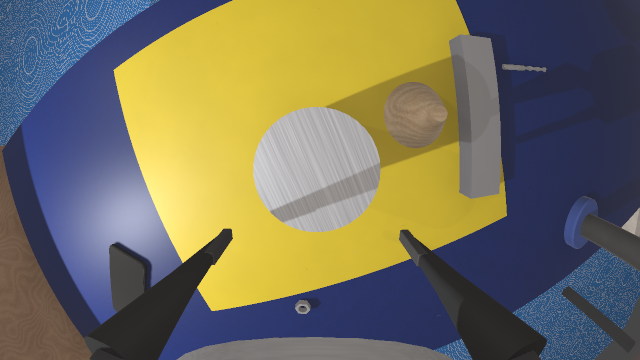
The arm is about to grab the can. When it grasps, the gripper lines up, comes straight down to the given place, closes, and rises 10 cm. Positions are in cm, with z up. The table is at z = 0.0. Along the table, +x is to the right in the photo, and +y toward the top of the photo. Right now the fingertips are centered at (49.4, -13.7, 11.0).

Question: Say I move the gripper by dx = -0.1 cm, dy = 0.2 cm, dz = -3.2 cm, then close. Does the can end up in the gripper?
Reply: No

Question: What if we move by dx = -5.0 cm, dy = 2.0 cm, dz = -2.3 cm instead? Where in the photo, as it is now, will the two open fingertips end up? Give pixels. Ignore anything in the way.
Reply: (178, 193) and (321, 195)

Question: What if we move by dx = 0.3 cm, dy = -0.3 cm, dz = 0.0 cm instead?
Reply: (237, 238) and (403, 239)

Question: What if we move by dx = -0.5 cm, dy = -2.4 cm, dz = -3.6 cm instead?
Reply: (243, 242) and (376, 243)

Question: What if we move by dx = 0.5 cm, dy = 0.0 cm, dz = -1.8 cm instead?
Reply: (247, 223) and (399, 224)

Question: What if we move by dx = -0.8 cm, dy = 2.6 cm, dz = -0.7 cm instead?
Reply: (220, 191) and (387, 193)

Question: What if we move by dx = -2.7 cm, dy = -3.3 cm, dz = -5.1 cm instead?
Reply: (224, 243) and (346, 246)
